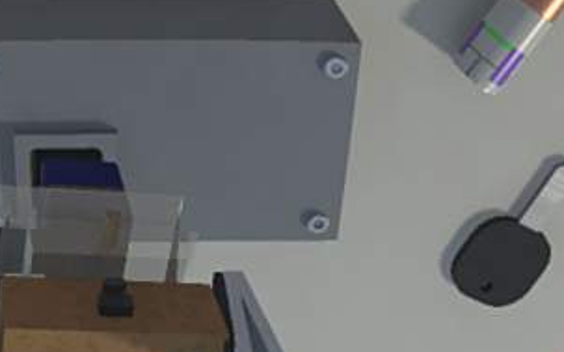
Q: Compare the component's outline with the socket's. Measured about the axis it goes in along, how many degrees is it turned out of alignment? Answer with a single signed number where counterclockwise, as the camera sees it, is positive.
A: -8 degrees

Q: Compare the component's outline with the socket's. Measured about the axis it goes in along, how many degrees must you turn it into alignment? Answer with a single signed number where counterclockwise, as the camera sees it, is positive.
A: +8 degrees

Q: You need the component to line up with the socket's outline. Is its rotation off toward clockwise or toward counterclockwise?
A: It's off toward clockwise.

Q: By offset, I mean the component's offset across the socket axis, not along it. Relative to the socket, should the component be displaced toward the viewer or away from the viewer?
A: Away from the viewer

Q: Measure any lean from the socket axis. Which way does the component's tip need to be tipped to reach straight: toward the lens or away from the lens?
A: Toward the lens, by 2°.

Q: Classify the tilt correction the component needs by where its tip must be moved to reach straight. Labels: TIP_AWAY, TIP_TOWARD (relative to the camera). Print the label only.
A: TIP_TOWARD

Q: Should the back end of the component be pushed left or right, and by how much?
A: Left, 7°

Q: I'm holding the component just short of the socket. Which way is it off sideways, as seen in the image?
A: Right.

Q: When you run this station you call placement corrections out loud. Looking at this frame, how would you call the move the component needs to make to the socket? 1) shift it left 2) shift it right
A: 1

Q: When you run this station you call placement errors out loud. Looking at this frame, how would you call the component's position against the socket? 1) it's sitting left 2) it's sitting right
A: 2

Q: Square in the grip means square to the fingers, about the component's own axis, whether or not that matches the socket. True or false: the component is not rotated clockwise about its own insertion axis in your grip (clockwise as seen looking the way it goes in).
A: False

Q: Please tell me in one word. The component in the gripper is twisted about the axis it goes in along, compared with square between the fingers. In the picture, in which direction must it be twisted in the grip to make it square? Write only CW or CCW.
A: CCW
